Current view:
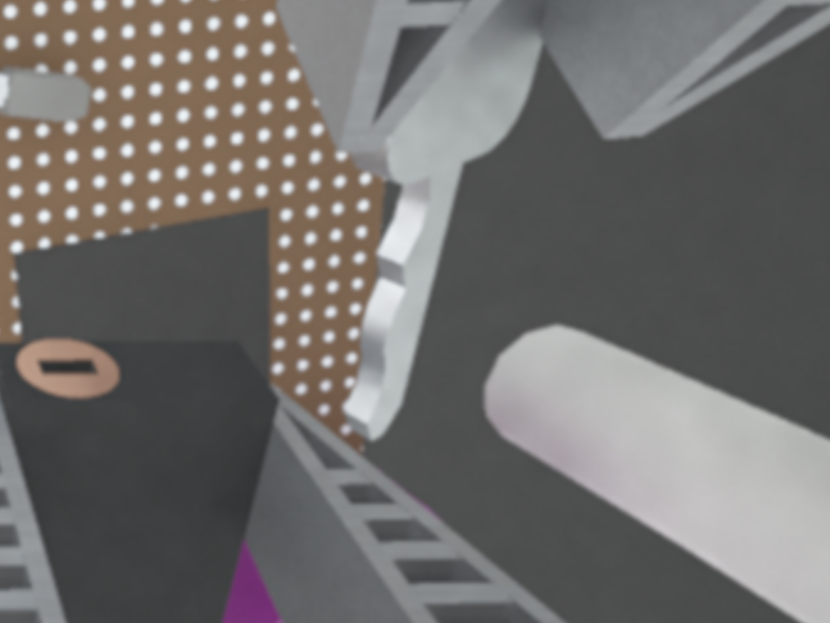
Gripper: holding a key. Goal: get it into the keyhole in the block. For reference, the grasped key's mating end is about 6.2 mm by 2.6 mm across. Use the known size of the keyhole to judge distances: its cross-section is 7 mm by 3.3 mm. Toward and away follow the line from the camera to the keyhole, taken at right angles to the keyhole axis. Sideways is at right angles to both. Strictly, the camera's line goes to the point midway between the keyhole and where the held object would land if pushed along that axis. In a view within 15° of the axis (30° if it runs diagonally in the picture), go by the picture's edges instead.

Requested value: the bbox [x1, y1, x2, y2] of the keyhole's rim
[36, 359, 99, 375]

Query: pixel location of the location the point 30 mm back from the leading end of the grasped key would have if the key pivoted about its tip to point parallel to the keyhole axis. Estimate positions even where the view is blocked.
(445, 174)

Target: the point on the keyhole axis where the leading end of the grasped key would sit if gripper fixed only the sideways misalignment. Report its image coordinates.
(70, 348)

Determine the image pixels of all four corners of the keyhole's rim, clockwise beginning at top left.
(36, 359), (92, 359), (99, 374), (42, 375)

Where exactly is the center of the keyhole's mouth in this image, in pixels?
(67, 367)

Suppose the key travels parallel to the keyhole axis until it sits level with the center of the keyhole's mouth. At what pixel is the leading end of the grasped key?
(359, 451)

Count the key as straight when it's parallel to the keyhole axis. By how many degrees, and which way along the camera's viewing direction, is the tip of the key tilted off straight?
2° away from the camera

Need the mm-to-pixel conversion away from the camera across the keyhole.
4.6

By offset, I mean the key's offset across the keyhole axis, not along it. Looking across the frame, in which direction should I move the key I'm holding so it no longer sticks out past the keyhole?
To the left.

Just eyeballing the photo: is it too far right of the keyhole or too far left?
It's too far right.

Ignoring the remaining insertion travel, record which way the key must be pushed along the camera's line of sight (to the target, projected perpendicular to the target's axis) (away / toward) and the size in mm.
Away, 1.6 mm

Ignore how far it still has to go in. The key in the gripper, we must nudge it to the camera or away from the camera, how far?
Away from the camera, 1.6 mm.

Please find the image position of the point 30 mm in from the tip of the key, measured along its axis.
(427, 175)

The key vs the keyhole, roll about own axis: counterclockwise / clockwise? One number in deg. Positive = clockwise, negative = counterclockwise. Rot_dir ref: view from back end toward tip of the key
-29

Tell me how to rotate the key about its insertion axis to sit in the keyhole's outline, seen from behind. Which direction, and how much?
Clockwise, 29 degrees

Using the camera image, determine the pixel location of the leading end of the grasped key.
(365, 430)

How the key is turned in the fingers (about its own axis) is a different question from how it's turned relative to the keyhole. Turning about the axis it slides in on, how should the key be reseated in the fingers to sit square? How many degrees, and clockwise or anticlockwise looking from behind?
29 degrees clockwise

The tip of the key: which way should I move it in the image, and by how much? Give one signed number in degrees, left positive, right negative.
3°

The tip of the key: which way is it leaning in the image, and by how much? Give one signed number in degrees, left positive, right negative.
-3°

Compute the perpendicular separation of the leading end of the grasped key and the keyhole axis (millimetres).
32.3 mm
